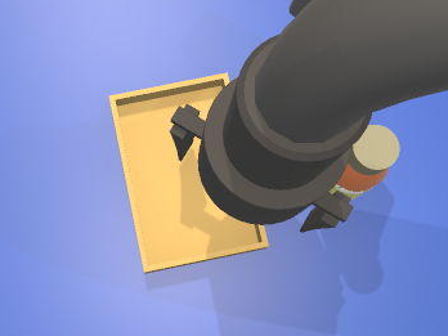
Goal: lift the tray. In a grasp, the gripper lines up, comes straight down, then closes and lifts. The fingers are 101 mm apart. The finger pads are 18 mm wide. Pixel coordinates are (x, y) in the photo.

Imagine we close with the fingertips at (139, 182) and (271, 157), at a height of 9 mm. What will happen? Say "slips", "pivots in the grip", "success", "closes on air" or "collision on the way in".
success
